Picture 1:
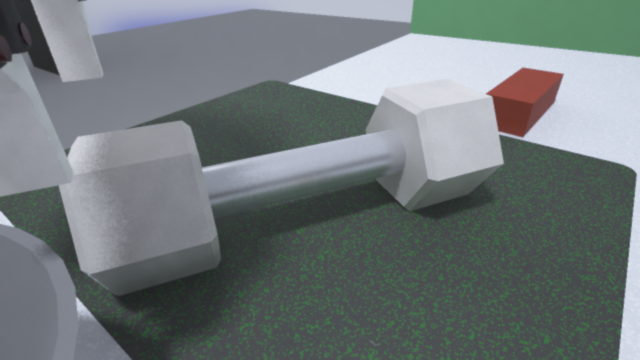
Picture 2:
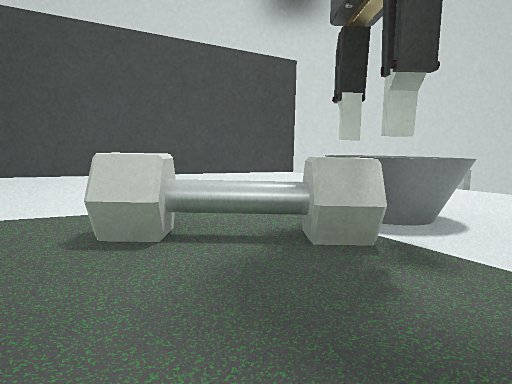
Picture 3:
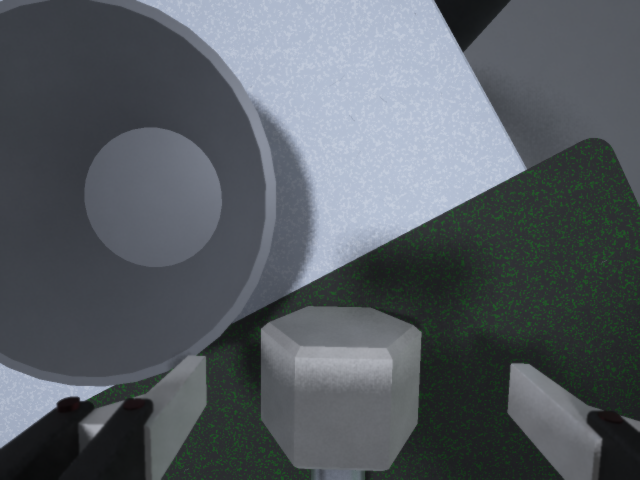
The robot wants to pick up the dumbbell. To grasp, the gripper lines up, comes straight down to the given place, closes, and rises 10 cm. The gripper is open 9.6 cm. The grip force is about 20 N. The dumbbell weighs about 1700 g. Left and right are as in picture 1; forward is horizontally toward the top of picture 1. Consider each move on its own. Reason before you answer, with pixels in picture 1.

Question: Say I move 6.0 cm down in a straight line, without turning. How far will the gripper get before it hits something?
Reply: Path of the gripper's tip: (66, 115) to (117, 239)
Height above the table: 7.4 cm to 1.4 cm
After 1.5 cm, a finger hits the bowl at (19, 242).
Answer: About 1.5 cm

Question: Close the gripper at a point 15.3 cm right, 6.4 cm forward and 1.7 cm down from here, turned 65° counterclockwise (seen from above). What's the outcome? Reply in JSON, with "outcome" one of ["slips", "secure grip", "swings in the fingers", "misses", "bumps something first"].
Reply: Open fingertips: (343, 96) and (524, 95)
Their height above the table: 5.6 cm
Way in: clear.
The fingers overlap it by 0.3 cm from their tips.
They meet a corner or a slope.
That's too steep for friction to hold.
Answer: {"outcome": "slips"}
